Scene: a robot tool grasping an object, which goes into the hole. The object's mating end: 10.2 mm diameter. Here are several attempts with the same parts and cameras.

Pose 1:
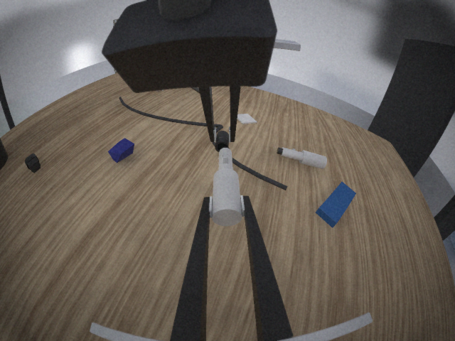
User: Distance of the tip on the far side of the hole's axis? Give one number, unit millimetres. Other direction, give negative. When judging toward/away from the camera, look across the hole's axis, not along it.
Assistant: 2.8

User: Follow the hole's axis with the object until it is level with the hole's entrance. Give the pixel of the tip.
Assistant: [225, 150]

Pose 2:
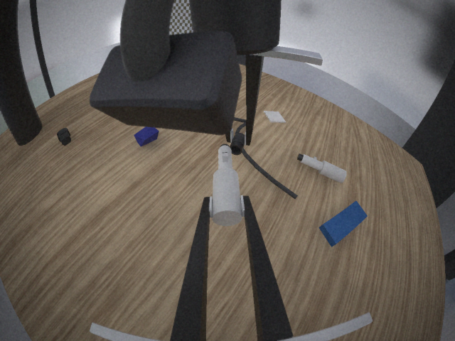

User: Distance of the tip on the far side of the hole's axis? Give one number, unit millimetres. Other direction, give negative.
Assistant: -2.8

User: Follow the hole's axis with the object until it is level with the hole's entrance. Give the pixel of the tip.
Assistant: [226, 144]

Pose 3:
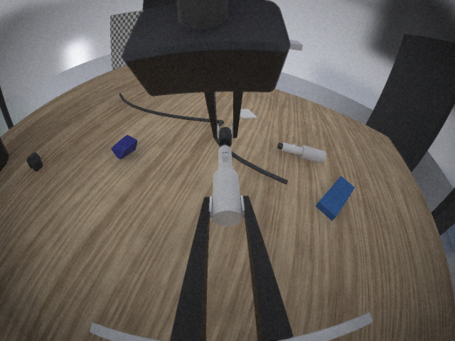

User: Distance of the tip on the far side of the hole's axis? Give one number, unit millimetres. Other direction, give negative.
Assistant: 0.0

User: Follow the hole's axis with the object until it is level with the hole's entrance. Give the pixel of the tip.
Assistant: [224, 143]

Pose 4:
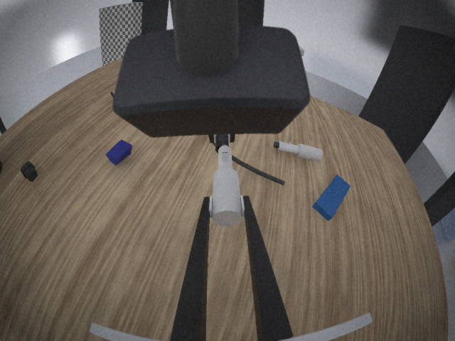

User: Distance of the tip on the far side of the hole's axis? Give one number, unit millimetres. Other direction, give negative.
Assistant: -3.1

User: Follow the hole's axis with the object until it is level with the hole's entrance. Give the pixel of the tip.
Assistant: [224, 147]

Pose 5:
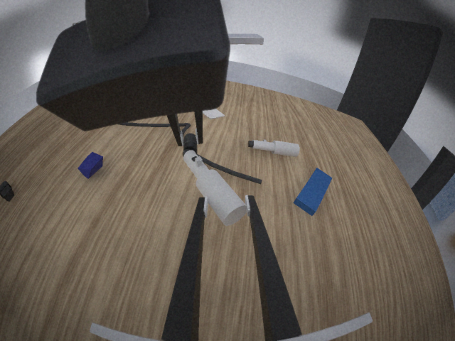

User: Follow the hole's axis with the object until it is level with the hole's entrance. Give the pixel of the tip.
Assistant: [186, 151]

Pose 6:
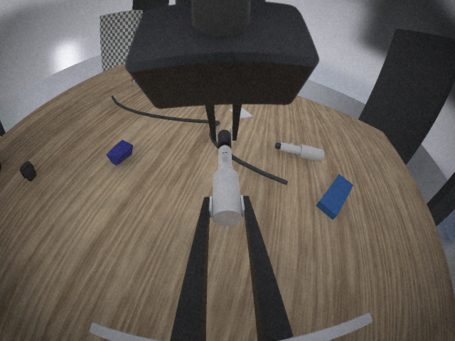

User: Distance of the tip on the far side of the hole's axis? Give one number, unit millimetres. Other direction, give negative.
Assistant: 0.0

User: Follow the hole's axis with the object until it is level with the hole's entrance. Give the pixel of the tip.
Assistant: [224, 146]

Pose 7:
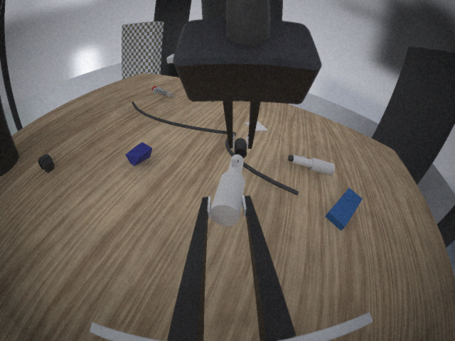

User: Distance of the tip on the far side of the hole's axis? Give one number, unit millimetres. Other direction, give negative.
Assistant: 0.1

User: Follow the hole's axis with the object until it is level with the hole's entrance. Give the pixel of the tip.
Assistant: [238, 153]

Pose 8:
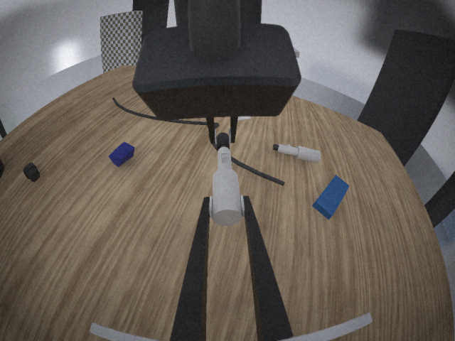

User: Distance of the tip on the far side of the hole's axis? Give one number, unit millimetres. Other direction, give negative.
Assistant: -4.7

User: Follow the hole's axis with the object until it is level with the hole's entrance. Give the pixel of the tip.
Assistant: [223, 145]
